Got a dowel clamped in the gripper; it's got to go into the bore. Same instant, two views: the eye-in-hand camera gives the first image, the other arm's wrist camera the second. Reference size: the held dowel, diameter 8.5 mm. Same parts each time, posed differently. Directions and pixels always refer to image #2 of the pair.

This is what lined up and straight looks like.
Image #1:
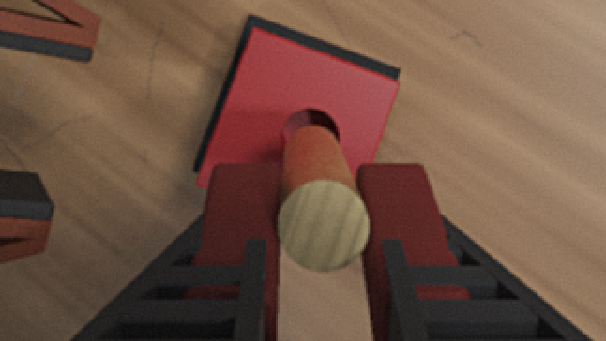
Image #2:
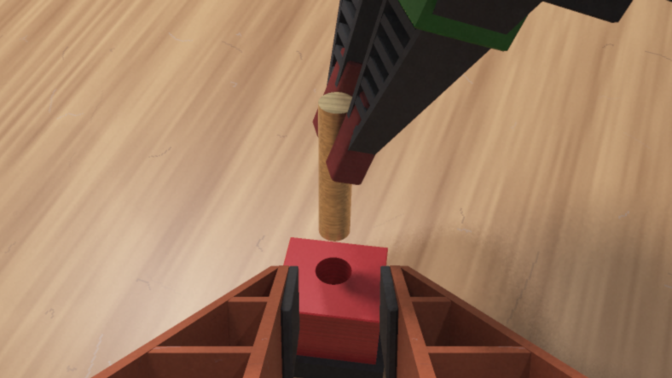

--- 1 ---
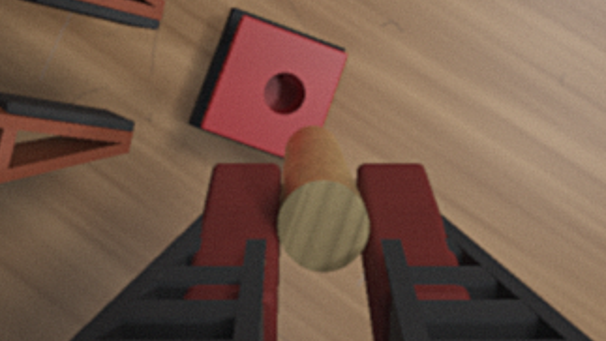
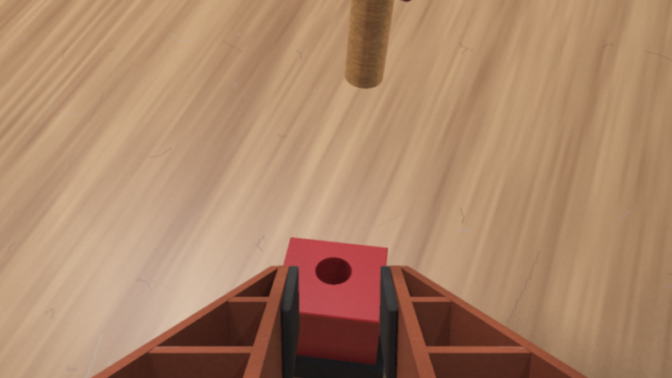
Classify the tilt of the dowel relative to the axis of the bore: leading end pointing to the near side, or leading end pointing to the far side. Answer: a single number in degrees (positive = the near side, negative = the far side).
-6
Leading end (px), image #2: [363, 75]
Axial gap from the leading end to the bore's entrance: 65.2 mm

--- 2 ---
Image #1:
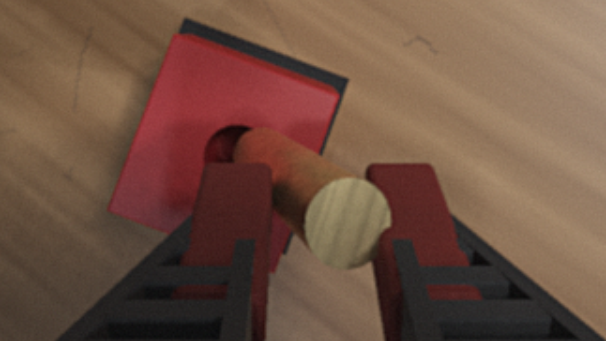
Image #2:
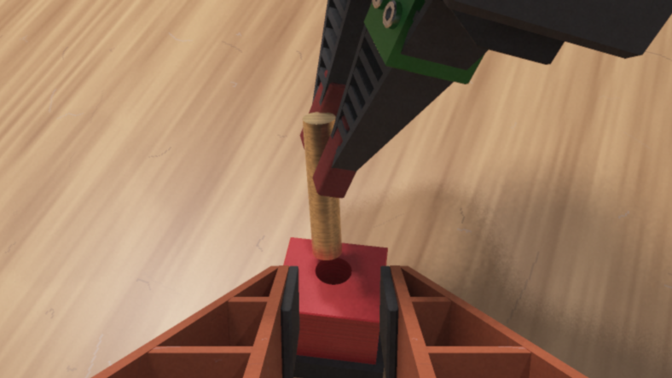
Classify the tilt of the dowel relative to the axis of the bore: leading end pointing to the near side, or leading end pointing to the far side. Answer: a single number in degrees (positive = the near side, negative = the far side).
14
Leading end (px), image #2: [327, 252]
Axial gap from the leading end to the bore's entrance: 3.8 mm

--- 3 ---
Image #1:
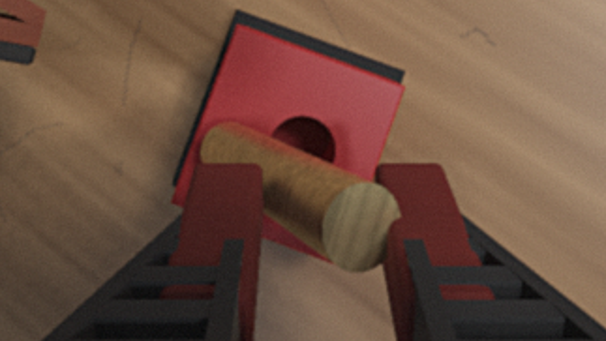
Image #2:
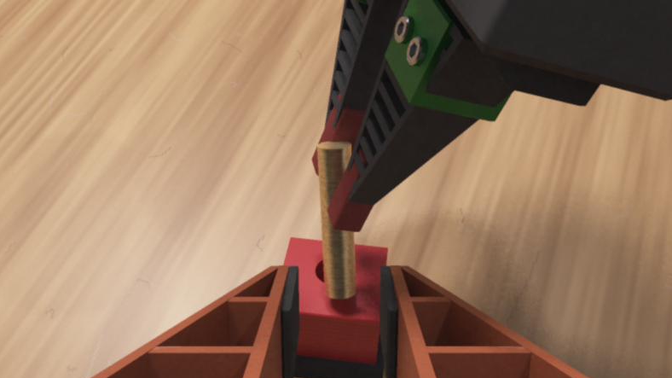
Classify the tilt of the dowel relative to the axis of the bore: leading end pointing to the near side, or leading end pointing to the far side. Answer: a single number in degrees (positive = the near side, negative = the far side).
23
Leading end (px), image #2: [340, 291]
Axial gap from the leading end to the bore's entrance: 3.7 mm

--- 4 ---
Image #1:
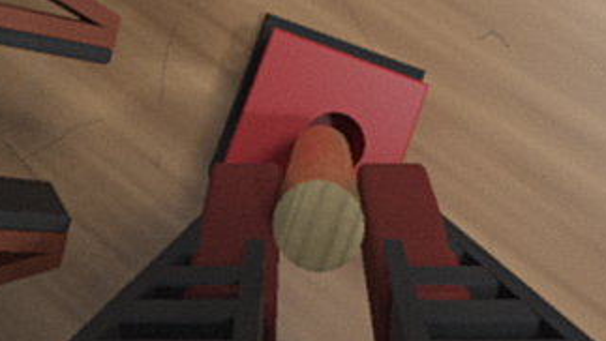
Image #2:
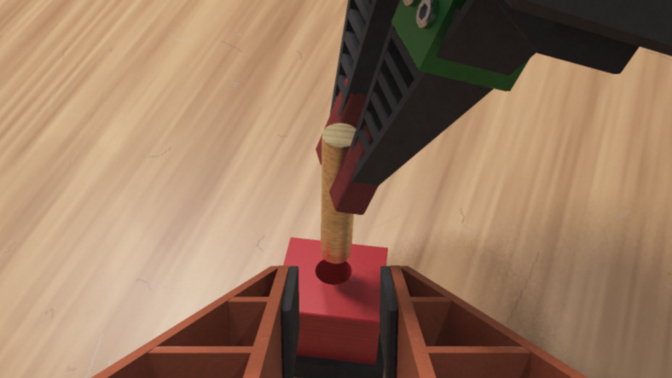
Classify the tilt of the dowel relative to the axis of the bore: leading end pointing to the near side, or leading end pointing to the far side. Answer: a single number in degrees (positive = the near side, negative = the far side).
-2
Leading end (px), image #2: [336, 251]
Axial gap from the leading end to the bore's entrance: 10.7 mm
